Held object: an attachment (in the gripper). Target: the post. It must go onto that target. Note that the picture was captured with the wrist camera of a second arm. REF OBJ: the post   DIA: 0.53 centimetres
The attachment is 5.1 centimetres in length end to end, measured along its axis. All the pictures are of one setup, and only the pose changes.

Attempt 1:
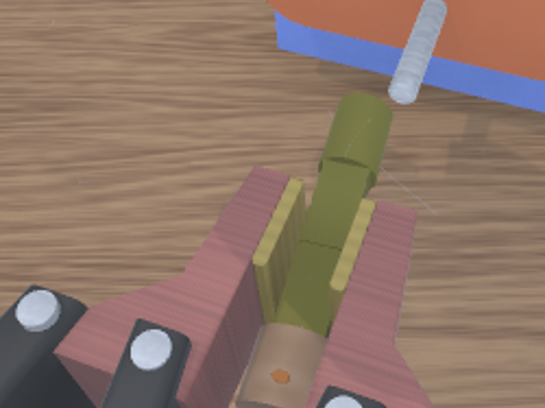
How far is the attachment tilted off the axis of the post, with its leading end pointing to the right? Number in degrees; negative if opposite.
-5
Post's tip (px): [400, 97]

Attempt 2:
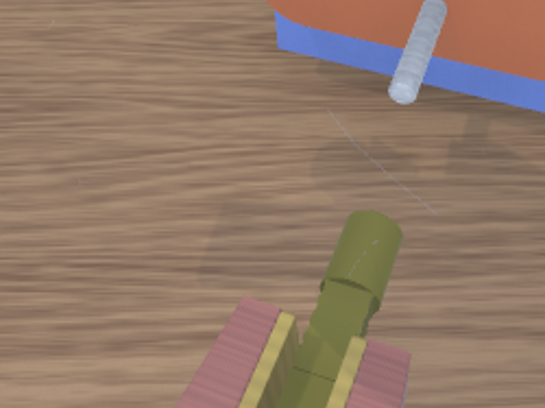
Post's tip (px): [400, 97]

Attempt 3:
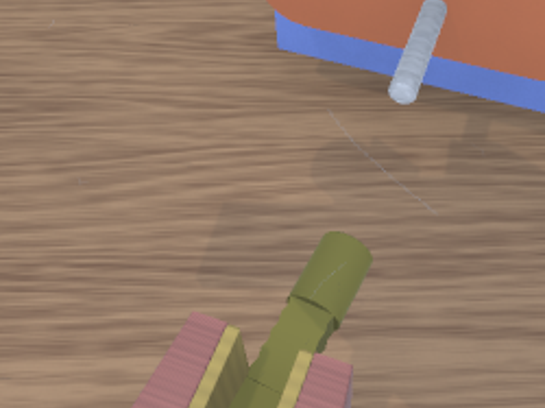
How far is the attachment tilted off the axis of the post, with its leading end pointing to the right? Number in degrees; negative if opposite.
7
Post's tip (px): [400, 97]

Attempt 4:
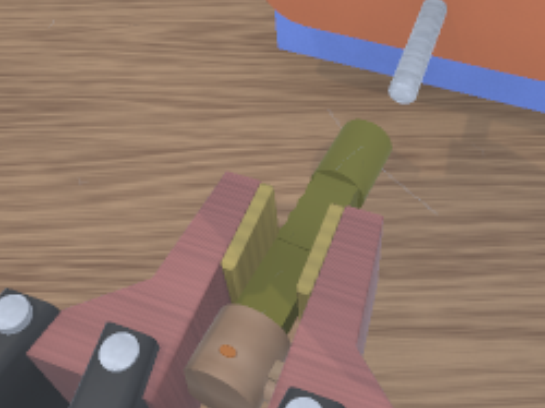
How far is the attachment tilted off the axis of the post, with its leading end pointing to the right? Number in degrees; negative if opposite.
6
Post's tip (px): [400, 97]

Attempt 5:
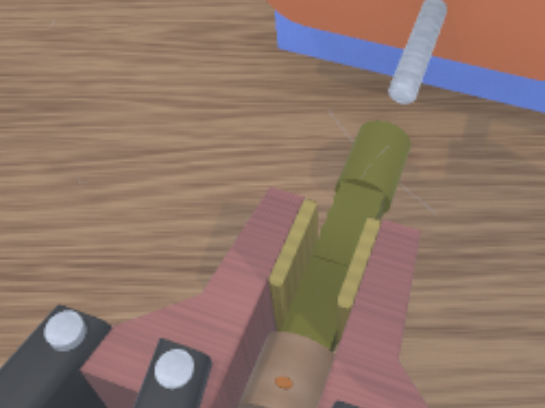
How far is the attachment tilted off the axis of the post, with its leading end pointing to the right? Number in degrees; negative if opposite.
0
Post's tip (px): [400, 97]

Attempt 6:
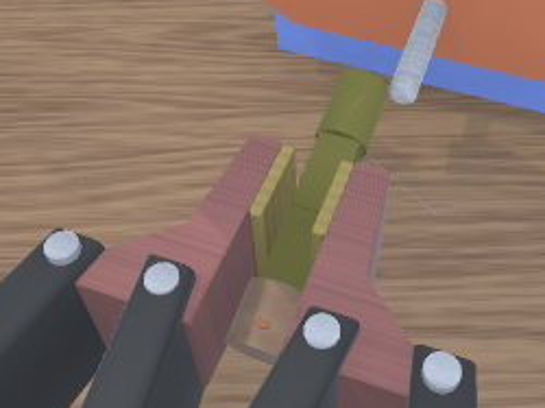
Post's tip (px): [400, 97]

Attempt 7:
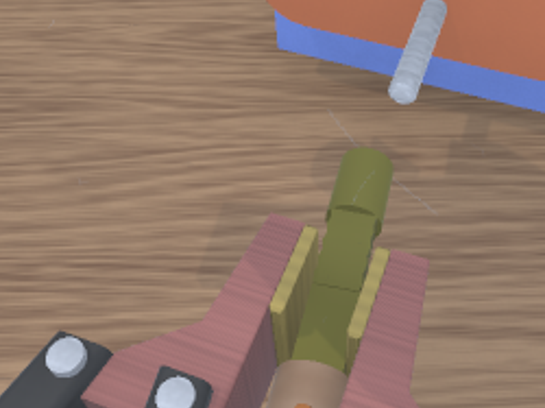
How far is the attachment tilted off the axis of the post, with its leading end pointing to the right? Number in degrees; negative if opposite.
-6
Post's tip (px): [400, 97]

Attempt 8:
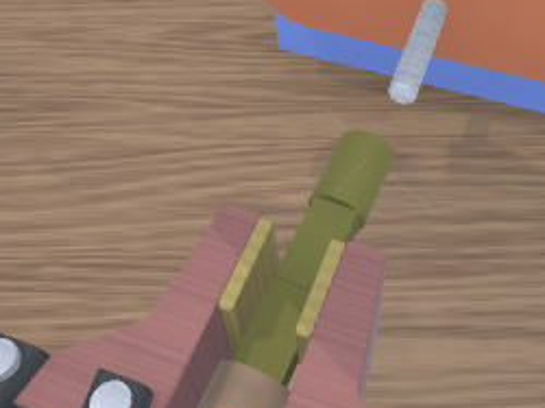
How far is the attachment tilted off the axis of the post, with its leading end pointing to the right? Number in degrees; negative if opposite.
3
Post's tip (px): [400, 97]
